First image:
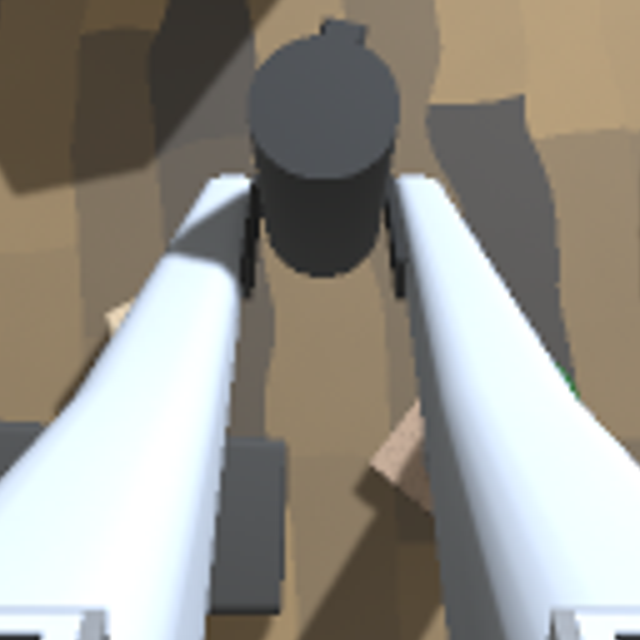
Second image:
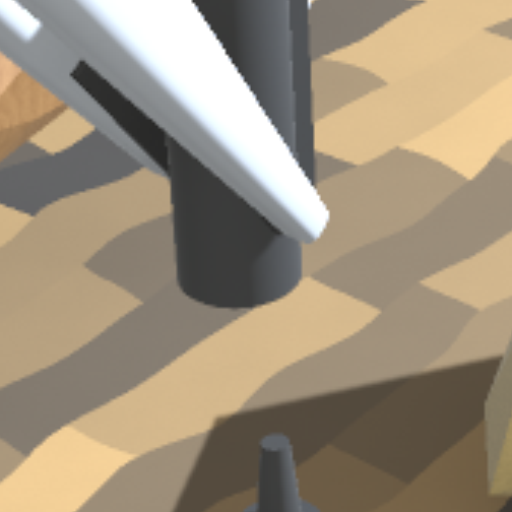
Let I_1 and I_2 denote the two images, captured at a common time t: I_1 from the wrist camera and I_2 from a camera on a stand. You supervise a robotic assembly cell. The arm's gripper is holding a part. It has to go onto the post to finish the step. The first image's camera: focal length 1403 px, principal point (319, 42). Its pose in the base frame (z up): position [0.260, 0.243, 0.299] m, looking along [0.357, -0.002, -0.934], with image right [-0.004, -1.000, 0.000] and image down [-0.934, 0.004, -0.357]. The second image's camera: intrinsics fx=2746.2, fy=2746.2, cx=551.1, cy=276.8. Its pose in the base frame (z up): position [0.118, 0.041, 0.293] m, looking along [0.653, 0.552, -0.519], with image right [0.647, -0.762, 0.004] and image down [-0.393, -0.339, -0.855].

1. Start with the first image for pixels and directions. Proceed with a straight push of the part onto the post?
No. Move the part 26.7 mm right and 20.6 mm down in the image. Then slide it straight on.
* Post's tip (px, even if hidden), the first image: (548, 390)
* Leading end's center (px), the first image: (322, 221)
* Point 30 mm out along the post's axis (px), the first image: (594, 353)
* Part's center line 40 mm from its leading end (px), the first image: (323, 124)
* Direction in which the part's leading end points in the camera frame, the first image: [0.00, 0.36, 0.93]
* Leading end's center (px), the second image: (240, 277)
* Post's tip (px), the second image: (275, 442)
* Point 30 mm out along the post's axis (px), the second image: (260, 193)
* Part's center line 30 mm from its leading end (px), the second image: (225, 43)
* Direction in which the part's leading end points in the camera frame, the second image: [0.00, 0.85, 0.52]
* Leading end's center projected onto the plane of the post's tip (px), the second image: (240, 278)
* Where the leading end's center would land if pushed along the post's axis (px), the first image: (322, 221)
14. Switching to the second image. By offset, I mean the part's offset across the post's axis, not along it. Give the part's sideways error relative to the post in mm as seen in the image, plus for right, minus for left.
-2.7 mm
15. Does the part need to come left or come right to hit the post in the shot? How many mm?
Right, 2.7 mm
